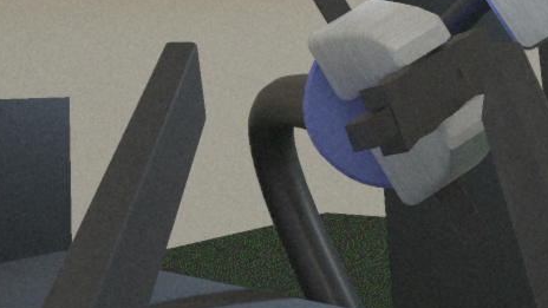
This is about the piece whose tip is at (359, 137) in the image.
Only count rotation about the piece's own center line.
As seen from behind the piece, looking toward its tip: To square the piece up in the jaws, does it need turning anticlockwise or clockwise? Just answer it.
clockwise
